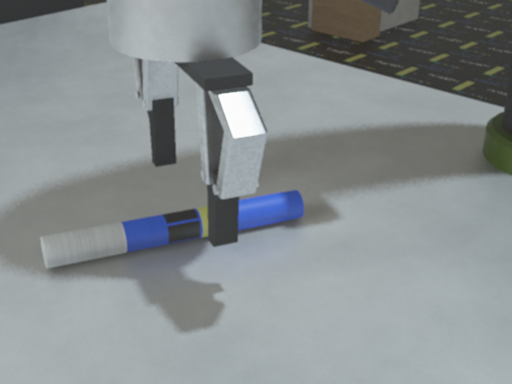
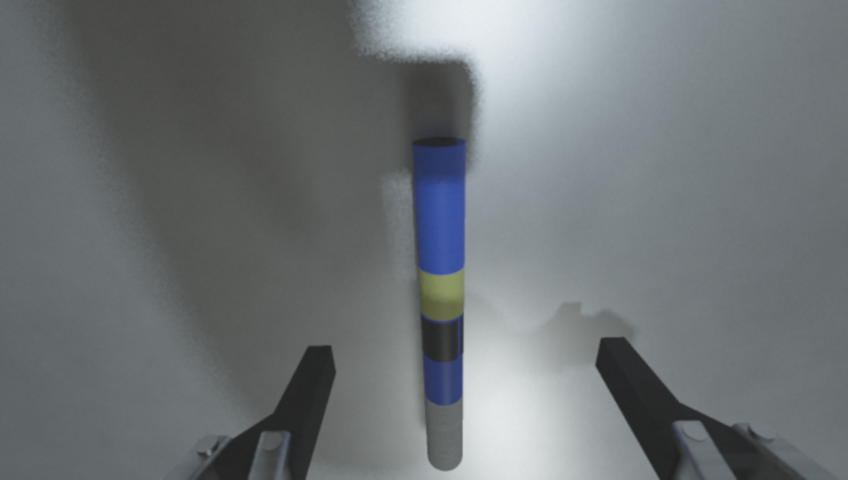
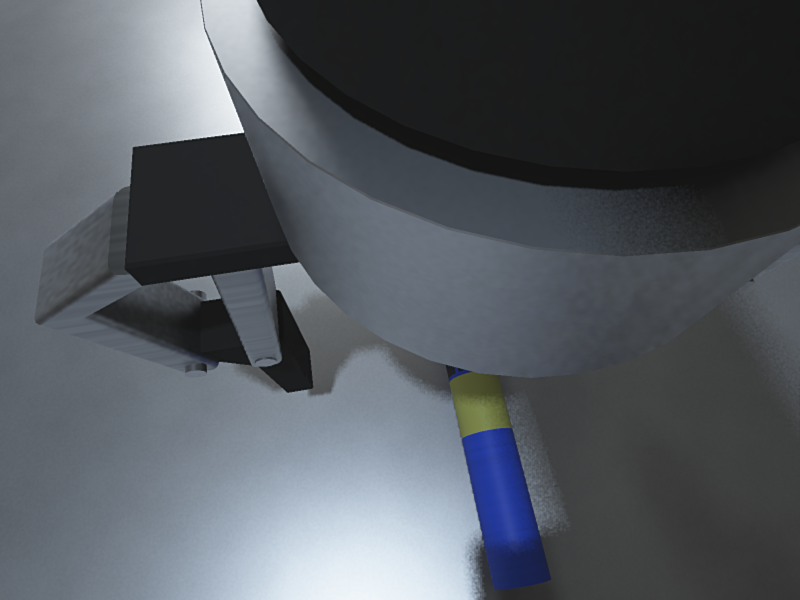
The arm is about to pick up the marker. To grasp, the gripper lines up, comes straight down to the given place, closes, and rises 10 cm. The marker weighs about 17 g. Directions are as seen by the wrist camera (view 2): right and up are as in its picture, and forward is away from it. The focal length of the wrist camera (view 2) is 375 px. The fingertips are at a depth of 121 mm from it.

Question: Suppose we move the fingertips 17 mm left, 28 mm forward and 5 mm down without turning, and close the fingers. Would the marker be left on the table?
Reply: No.

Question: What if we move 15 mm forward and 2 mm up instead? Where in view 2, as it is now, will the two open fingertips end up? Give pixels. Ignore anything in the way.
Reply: (343, 342) and (578, 335)

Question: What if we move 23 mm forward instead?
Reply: (348, 340) and (569, 334)
